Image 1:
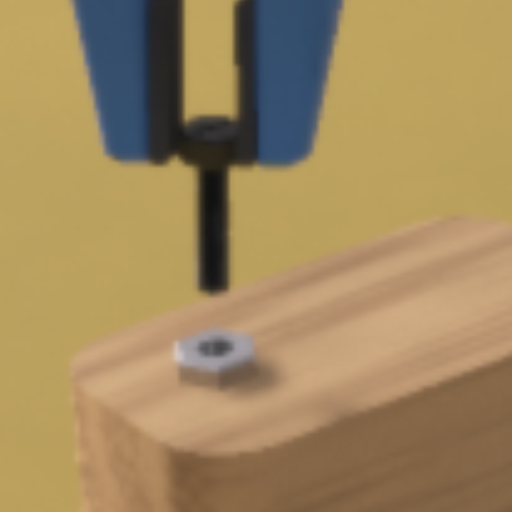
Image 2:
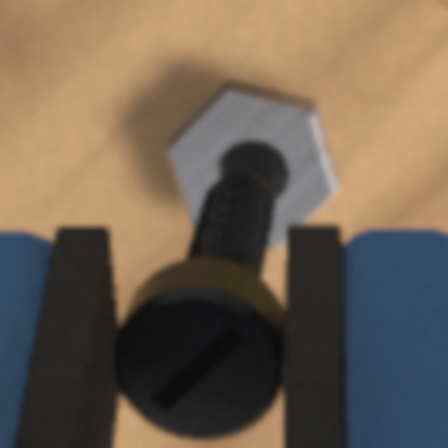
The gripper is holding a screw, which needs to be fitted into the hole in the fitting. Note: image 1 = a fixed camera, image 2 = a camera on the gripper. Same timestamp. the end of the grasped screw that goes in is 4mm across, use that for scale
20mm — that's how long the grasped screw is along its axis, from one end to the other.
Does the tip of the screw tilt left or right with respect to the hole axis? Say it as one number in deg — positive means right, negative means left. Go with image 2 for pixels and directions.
3.1
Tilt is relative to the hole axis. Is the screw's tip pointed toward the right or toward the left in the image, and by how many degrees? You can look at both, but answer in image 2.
Toward the right, 3.1°
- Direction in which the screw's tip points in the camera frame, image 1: [-0.01, 0.83, 0.55]
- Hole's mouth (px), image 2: (252, 174)
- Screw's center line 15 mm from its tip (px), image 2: (209, 321)
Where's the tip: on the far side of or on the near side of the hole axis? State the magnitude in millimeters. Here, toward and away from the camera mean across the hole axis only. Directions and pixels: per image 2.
Near side, 1.1 mm
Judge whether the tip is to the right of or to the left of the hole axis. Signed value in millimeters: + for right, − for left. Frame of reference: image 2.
-0.6
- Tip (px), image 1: (213, 287)
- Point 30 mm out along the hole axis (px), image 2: (231, 409)
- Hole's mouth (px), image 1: (215, 347)
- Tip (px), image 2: (239, 205)
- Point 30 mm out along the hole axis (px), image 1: (200, 107)
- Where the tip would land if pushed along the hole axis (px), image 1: (217, 352)
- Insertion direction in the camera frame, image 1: [0.05, 0.83, 0.55]
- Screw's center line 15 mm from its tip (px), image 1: (212, 167)
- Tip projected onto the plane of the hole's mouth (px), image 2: (245, 156)
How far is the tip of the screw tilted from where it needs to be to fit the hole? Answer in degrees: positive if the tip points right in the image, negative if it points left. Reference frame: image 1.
-3.1°
